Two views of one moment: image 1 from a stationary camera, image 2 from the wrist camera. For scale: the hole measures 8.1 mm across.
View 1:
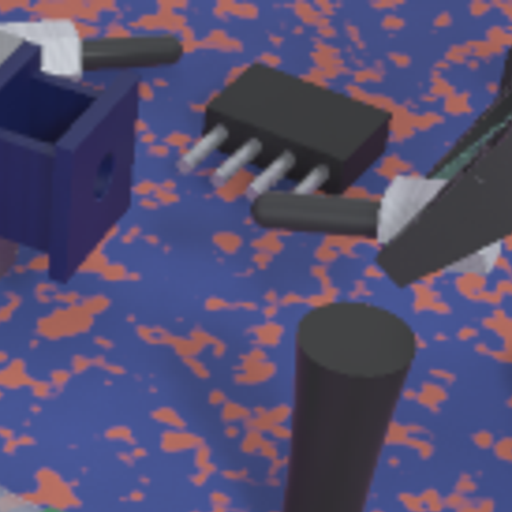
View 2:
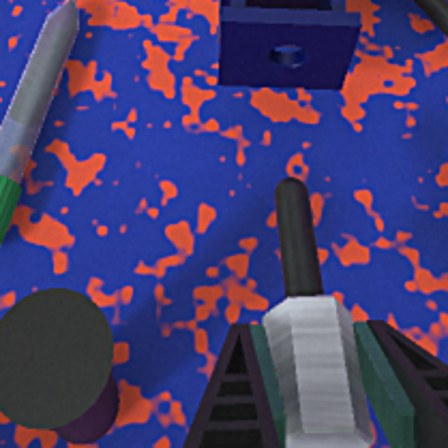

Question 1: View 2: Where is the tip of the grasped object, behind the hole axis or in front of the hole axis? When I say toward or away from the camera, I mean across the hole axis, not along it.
in front
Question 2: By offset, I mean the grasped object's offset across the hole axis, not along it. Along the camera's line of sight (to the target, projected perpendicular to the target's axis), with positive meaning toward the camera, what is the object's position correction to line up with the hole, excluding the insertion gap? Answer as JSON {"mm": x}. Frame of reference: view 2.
{"mm": -3.7}
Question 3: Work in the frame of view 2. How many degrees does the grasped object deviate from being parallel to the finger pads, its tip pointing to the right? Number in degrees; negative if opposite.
0
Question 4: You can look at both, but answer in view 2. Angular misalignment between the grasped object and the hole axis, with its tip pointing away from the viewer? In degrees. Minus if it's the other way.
+11
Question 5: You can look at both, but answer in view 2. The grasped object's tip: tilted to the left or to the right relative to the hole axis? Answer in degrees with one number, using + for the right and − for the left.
-5
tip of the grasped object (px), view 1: x=252, y=208
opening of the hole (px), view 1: x=104, y=176
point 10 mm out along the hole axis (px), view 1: x=156, y=192
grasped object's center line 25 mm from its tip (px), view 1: x=392, y=221
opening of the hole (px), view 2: x=288, y=56
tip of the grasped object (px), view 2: x=289, y=180
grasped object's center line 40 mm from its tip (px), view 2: x=321, y=425
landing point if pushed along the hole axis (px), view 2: x=285, y=47
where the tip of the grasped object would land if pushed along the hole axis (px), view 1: x=103, y=160
